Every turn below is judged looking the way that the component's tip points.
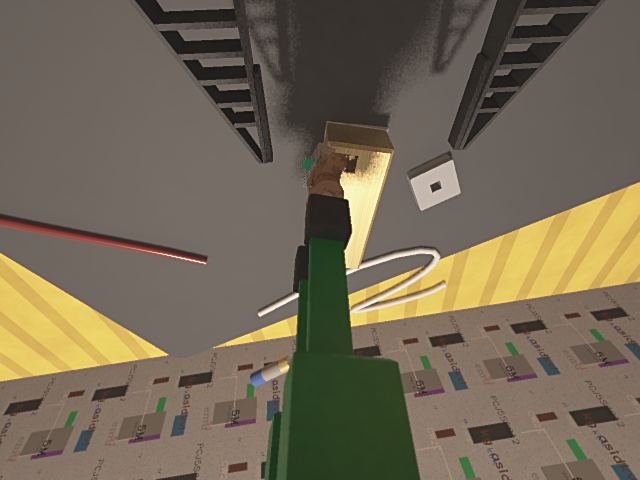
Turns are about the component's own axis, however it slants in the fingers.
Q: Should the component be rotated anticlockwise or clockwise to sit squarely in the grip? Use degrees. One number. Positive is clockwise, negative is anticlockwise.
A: -13.8
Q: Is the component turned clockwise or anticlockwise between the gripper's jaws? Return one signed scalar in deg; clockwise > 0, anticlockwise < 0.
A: +13.8
